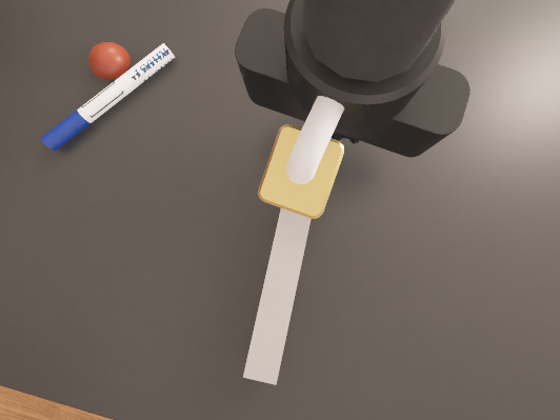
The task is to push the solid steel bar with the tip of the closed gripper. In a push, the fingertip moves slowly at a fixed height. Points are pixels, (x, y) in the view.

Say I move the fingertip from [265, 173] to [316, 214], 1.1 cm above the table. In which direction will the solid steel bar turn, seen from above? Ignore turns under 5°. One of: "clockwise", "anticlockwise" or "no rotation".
clockwise
